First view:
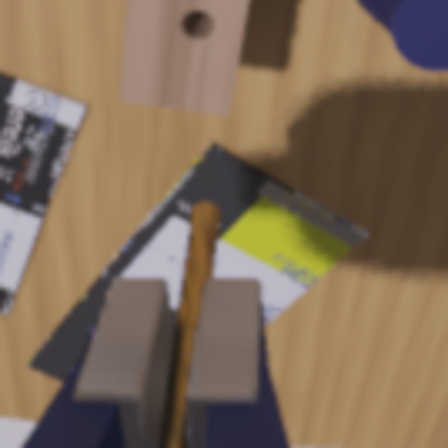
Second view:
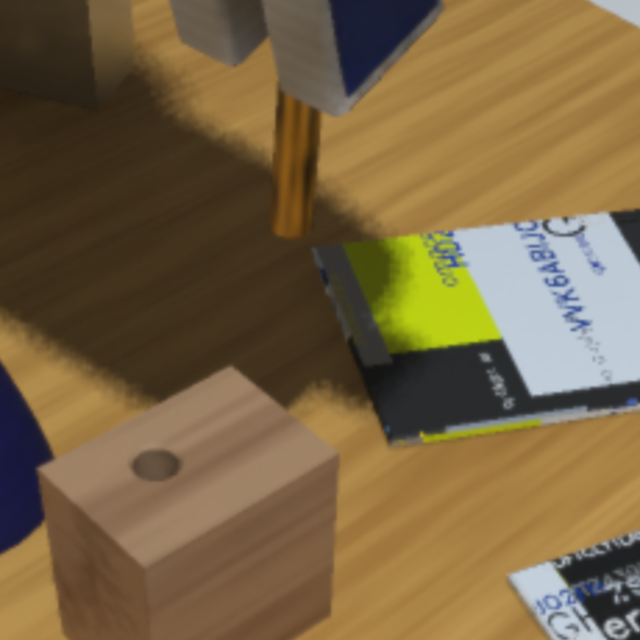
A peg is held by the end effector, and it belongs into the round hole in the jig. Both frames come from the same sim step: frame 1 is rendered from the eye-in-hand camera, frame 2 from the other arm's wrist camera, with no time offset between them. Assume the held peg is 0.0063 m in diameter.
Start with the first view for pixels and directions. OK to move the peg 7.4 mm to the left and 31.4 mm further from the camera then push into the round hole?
No. That move goes the wrong way. Tilt the peg's back end 3 degrees nearer to the camera, pivoting on its leading end. Move the peg 7.4 mm to the left and 31.4 mm nearer to the camera. Then slide it straight in.
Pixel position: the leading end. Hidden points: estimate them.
[206, 211]
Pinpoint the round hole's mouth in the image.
[197, 26]
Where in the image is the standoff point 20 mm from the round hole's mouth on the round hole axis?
[188, 76]
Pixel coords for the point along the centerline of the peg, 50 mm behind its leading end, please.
[181, 414]
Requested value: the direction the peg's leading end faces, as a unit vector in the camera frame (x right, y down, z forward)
[0.02, -0.70, 0.72]
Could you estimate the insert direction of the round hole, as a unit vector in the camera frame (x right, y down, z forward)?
[0.00, -0.66, 0.75]
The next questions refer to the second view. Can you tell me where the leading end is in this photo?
[290, 229]
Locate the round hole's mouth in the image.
[156, 462]
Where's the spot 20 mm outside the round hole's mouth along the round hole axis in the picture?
[148, 354]
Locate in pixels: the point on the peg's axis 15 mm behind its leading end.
[297, 136]
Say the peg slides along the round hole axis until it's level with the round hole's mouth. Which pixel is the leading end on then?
[288, 347]
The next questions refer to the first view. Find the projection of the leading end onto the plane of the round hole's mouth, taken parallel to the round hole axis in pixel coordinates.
[213, 148]
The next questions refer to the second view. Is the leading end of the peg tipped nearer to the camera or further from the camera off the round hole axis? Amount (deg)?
Nearer, 1 degree
